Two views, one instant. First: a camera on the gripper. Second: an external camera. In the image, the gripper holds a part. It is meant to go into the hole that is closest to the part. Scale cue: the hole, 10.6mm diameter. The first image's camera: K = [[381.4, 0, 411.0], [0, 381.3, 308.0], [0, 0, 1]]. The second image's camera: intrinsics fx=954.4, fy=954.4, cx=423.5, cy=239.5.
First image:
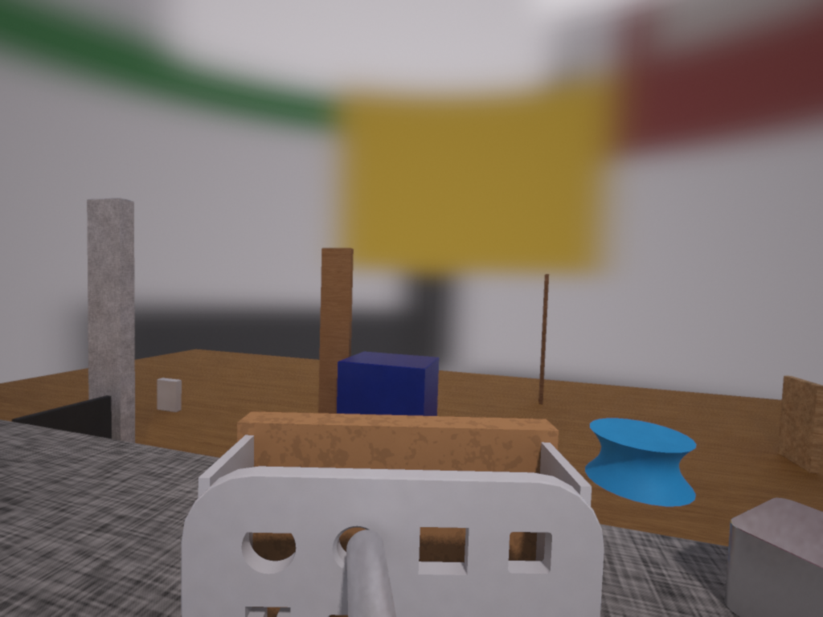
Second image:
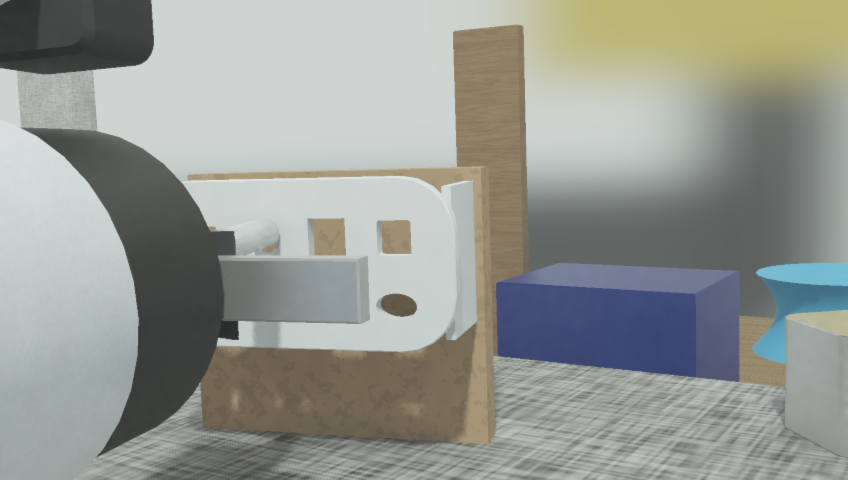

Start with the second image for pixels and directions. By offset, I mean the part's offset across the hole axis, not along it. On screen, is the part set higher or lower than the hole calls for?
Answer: higher
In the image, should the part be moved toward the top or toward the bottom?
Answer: Bottom
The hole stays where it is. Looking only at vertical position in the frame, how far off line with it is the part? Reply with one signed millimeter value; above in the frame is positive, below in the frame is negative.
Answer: +1.6 mm
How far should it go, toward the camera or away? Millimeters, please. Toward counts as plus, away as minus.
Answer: -2.9 mm
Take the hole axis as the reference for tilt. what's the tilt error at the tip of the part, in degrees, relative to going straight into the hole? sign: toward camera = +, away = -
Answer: -10°
